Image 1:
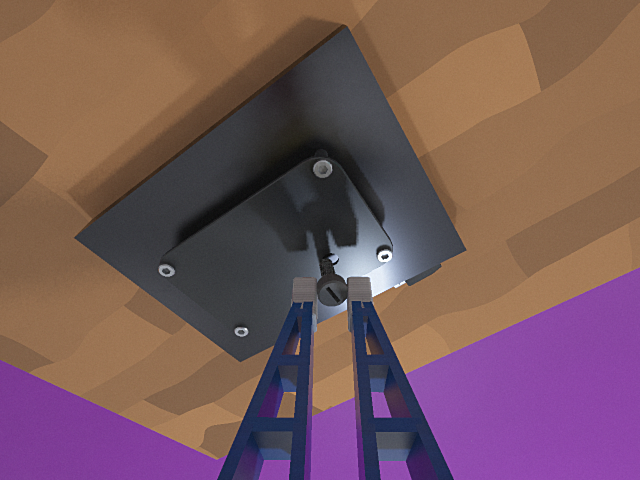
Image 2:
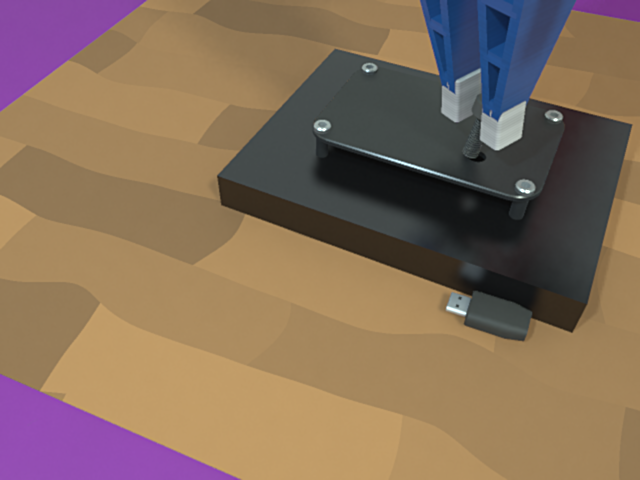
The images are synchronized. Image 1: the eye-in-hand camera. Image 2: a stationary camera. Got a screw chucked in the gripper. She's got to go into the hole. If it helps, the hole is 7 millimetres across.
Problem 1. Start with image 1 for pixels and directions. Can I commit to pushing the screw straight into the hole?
No. Tilt the screw's tail end 4° to the left and 9° away from the viewer, pivoting on its tip. Shift the screw 2 mm to the right and 2 mm toward the viewer. Then push it straight in.
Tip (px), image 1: (325,264)
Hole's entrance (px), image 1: (330,259)
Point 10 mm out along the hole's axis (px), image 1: (332,275)
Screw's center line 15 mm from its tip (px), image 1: (330,282)
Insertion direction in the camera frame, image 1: [-0.04, -0.56, 0.83]
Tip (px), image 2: (469,153)
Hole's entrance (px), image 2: (476,156)
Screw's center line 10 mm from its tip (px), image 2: (479,131)
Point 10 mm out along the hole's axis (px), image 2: (482,134)
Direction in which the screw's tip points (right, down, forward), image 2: [-0.17, 0.70, 0.70]
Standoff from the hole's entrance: 1 mm
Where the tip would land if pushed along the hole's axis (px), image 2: (469,154)
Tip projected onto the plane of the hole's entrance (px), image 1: (325,263)

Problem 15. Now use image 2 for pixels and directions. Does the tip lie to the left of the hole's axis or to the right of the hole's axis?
Left

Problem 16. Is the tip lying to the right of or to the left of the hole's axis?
Left

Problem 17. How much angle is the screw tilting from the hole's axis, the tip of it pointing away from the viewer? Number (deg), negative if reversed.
-4
